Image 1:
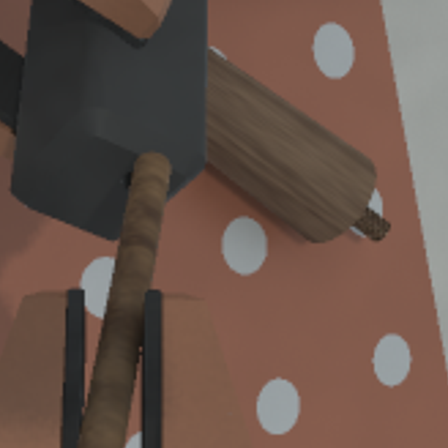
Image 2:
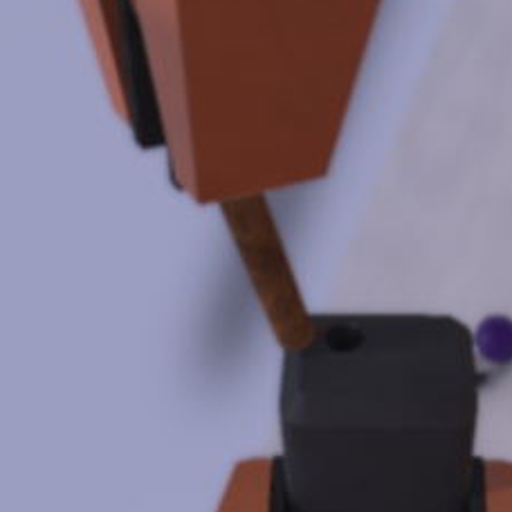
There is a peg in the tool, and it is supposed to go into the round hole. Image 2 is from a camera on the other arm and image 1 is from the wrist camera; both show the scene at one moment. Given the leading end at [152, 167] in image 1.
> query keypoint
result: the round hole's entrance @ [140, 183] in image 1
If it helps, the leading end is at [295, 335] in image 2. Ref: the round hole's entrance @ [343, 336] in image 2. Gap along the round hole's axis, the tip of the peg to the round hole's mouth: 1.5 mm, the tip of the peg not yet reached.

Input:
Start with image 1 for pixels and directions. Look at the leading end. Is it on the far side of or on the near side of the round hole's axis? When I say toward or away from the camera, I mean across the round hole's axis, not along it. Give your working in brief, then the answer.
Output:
Image 1: leading end at [152, 167], round hole at [140, 183]
Image 2: leading end at [295, 335], round hole at [343, 336]
Let g be the gap along the axis, d the offset away from image 1's camera, and s the offset to the right in image 1
s ≈ 1.4 mm
In image 1 it looks -2.0 mm out along the axis: 0.79 g + 0.61 d = -2.0
In image 2 it looks -5.2 mm across the axis (right is positive): 0.87 d - 0.49 s = -5.2
Solving: g = 1.5 mm, d = -5.2 mm
Answer: near side

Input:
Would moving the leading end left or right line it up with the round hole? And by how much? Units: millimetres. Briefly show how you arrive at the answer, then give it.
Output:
Leading end at [152, 167], round hole at [140, 183]
Gap along the axis ≈ 1.5 mm
Pushed straight in, it lands at [153, 157]
Its miss has a component of 11.4 px right
Scale that way ≈ 8.31 px/mm
Offset = 11.4 / 8.31 = 1.4 mm
Answer: left, 1.4 mm

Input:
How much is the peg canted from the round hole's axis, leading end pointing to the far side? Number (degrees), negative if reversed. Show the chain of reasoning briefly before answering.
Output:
If it were straight, the peg would be seen about 52° from end-on
It's seen about 37° from end-on
Its rear end leans 52 - 37 = 15° to the near side, so its leading end points to the far side
Answer: 15
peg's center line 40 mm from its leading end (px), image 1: [106, 418]
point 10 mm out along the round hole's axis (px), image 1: [137, 251]
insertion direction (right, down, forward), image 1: [0.04, -0.88, 0.48]
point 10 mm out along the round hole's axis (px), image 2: [340, 260]
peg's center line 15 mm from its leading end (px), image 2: [256, 237]
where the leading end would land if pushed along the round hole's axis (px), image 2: [296, 345]

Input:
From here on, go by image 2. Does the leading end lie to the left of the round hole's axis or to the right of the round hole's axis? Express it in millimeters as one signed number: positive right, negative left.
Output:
-5.2

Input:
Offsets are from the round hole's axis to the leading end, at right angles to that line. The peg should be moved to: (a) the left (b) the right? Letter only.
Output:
b

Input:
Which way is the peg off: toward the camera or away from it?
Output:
Toward the camera, 1.2 mm.
